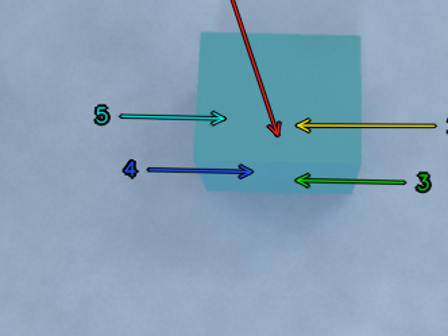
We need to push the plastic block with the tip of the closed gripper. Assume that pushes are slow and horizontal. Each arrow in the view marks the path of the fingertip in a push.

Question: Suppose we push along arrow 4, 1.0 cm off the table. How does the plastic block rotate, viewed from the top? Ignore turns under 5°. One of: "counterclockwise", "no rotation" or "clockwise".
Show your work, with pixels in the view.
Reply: The push goes from (148, 169) to (251, 171).
In the view, it goes mostly right.
The center of mass is at (280, 117). Projected to the push's height, it's at (280, 125).
The push's line passes below the center of mass.
Pushing right, below the center of mass, turns it counterclockwise.
Answer: counterclockwise
